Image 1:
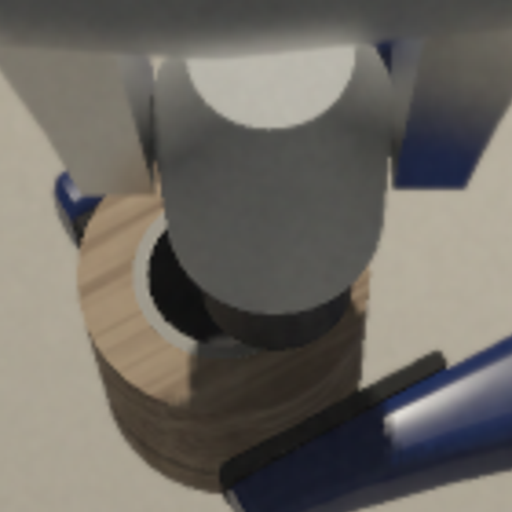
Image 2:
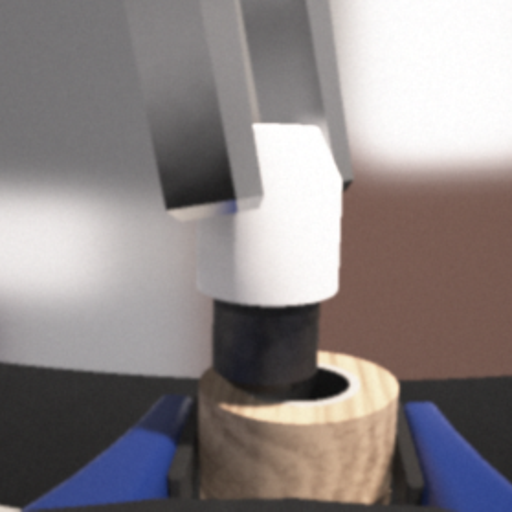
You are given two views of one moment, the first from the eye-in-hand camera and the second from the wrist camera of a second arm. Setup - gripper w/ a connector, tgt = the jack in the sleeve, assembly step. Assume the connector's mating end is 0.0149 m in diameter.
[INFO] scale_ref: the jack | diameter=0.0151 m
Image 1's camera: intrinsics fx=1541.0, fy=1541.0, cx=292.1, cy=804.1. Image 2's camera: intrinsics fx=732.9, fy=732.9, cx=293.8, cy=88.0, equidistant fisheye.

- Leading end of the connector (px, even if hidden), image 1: (277, 289)
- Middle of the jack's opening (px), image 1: (223, 274)
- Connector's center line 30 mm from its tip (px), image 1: (271, 101)
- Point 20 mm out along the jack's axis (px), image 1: (212, 157)
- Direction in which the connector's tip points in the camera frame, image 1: [0.00, 0.16, 0.99]
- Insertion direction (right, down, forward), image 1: [0.00, 0.16, 0.99]
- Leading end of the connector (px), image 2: (264, 380)
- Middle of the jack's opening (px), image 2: (298, 382)
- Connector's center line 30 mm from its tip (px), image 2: (269, 171)
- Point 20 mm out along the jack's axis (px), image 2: (302, 251)
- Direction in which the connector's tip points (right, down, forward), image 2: [-0.03, 1.00, -0.02]
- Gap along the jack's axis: 2 mm
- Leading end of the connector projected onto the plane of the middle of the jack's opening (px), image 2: (264, 389)
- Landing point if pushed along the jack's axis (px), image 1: (277, 297)
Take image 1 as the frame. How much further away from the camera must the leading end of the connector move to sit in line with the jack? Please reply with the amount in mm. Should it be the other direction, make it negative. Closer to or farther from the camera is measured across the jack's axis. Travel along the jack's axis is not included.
3
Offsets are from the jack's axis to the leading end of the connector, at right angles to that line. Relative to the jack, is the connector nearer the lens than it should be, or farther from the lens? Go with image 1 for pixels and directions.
Nearer
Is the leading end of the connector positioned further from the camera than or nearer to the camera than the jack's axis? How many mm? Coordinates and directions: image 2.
Nearer, 3 mm
